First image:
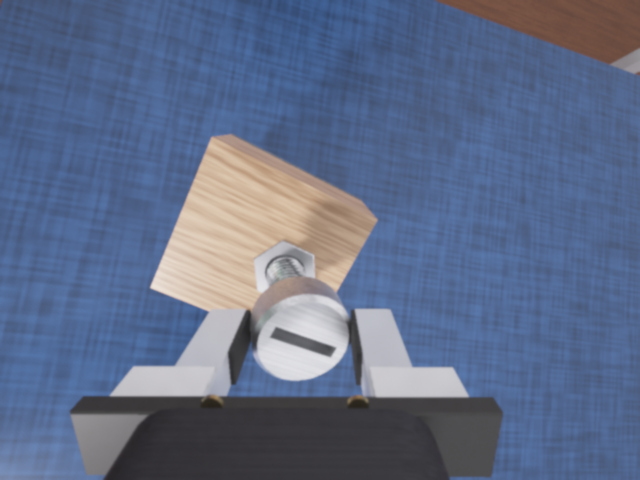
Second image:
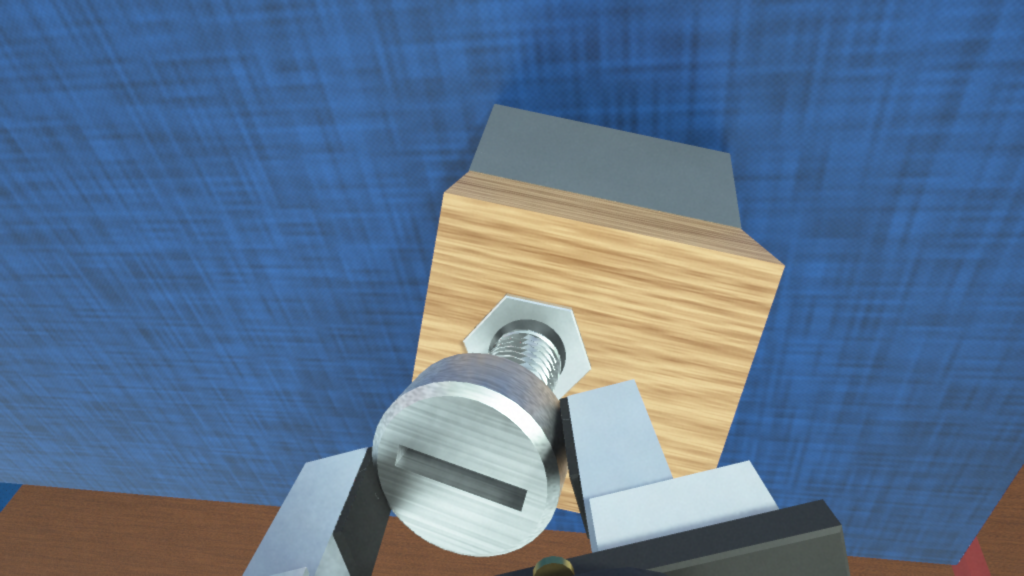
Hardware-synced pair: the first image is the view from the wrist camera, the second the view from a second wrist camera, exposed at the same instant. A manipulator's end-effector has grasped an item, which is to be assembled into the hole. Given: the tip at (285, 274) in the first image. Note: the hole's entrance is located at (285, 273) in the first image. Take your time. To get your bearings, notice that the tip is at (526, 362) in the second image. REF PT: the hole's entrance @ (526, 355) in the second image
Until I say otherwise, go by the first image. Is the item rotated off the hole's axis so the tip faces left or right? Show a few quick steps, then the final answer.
Tip at (285, 274)
50 mm back along its center line: (301, 331)
If it were straight, that would be at (280, 327)
The difference has a component of 20.7 px right
At about 2.61 px/mm, that's 20.7 / 2.61 = 7.9 mm
Its back end leans asin(7.9 / 50) = 9° that way, so its tip points left
Answer: left

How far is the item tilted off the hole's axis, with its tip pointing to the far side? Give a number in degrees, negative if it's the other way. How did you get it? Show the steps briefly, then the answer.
Tip at (285, 274)
50 mm back along its center line: (301, 331)
If it were straight, that would be at (280, 327)
The difference has a component of 3.5 px to the far side
At about 2.28 px/mm, that's 3.5 / 2.28 = 1.5 mm
Its back end leans asin(1.5 / 50) = 2° that way, so its tip points to the near side
Answer: -2

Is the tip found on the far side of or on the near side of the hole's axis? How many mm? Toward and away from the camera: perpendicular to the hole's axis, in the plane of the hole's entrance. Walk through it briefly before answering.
The first image: tip at (285, 274), hole at (285, 273)
The second image: tip at (526, 362), hole at (526, 355)
Let g be the gap along the axis, d the offset away from the first image's camera, and s the offset to the right in the first image
s ≈ 0.1 mm
In the first image it looks 0.3 mm out along the axis: 0.4 g + 0.92 d = 0.3
In the second image it looks 1.8 mm out along the axis: 0.39 g - 0.88 d + 0.28 s = 1.8
Solving: g = 2.7 mm, d = -0.8 mm
Answer: near side, 0.8 mm

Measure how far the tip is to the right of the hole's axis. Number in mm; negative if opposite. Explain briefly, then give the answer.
Tip at (285, 274), hole at (285, 273)
Gap along the axis ≈ 2.6 mm
Pushed straight in, it lands at (285, 272)
Its miss has a component of 0.2 px right
Scale that way ≈ 1.91 px/mm
Offset = 0.2 / 1.91 = 0.1 mm
Answer: 0.1
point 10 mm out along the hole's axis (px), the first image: (284, 281)
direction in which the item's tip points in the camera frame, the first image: [-0.21, -0.35, 0.91]
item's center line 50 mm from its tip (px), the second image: (471, 458)
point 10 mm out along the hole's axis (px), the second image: (524, 370)
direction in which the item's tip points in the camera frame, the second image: [0.24, -0.28, 0.93]
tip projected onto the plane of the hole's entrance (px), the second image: (527, 358)

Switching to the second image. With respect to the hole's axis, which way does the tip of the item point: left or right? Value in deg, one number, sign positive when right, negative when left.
9
